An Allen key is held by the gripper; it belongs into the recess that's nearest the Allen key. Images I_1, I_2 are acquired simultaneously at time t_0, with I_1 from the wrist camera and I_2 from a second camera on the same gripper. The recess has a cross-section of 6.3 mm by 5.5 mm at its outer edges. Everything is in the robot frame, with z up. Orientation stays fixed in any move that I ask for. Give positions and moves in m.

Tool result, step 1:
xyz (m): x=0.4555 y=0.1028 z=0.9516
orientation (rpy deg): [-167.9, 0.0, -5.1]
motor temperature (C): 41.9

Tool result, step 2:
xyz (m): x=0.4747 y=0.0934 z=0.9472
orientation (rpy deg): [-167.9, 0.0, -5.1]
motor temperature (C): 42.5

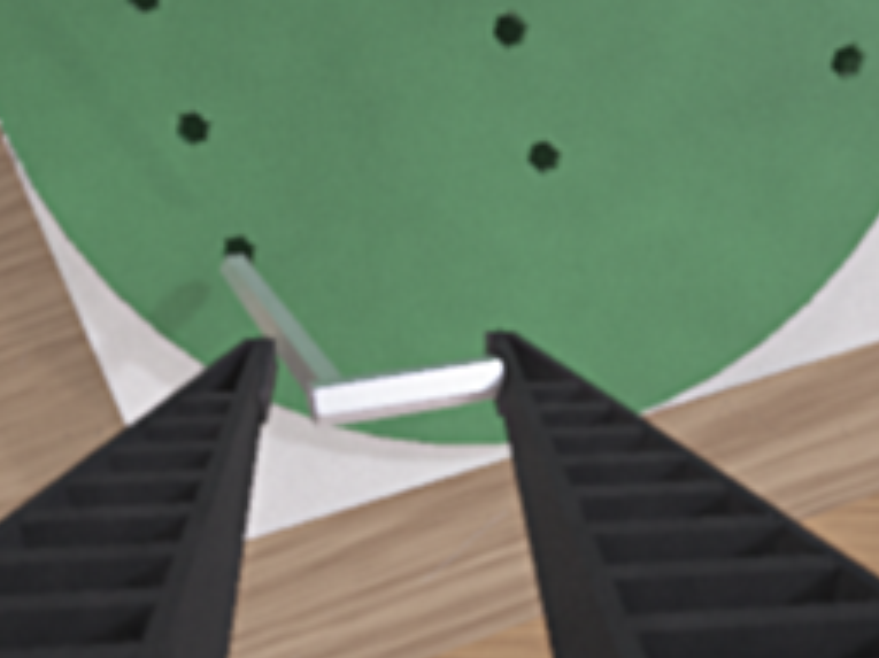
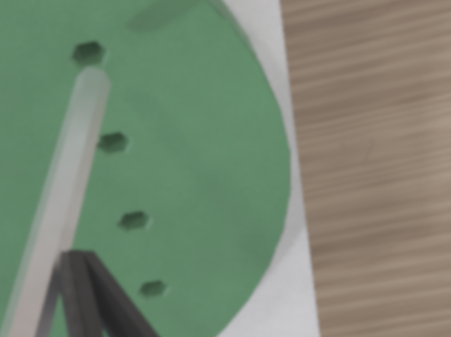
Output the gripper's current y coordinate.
0.0934

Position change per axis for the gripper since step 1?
x=0.0192 y=-0.0094 z=-0.0044

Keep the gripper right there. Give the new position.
x=0.4747 y=0.0934 z=0.9472
